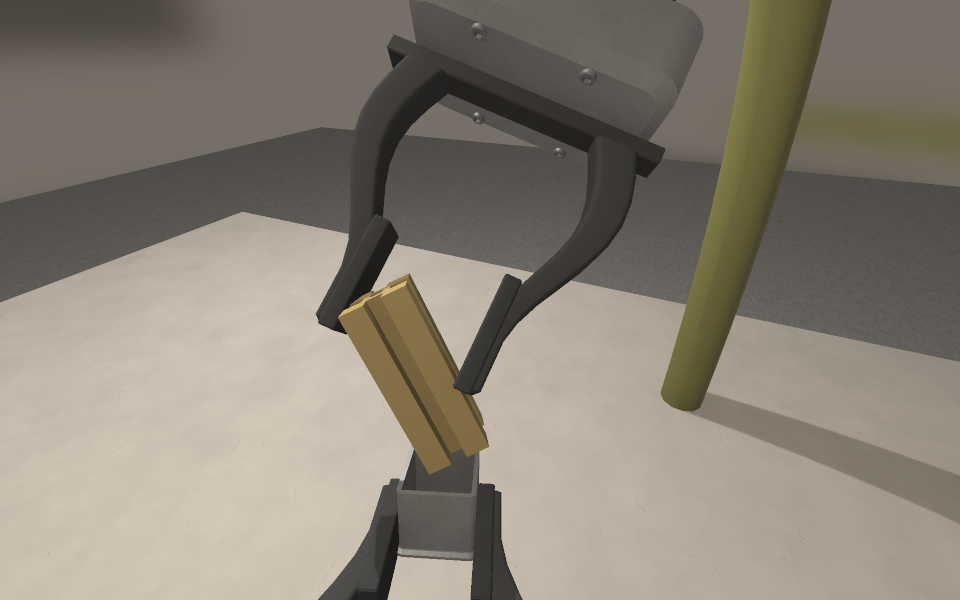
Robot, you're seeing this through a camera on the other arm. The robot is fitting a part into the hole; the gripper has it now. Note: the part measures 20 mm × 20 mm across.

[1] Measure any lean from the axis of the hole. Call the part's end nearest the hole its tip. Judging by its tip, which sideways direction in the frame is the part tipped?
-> Right
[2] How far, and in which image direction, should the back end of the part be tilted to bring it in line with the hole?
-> 25.4° to the right
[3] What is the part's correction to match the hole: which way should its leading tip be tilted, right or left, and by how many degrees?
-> Left, 25.4 degrees
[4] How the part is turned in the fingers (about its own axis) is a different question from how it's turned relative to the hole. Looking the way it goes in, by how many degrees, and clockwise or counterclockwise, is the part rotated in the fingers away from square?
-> It's rotated 22.0° counterclockwise away from square.
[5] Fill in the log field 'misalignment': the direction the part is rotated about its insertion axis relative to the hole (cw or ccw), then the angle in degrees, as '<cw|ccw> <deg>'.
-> ccw 9.9
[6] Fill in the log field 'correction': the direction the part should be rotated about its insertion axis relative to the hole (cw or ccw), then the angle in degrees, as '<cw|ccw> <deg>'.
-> cw 9.9
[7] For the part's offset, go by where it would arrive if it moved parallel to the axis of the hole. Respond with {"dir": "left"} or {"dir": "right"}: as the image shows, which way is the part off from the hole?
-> {"dir": "right"}
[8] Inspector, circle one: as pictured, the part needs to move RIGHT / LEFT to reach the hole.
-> Left
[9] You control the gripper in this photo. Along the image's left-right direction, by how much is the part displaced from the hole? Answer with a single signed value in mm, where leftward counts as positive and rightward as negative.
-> -5.3 mm
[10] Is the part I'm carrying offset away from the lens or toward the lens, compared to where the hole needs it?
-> It's offset away from the lens.
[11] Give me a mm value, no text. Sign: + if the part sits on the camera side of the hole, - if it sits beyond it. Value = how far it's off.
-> -2.6
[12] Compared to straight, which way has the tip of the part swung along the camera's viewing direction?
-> Toward the camera
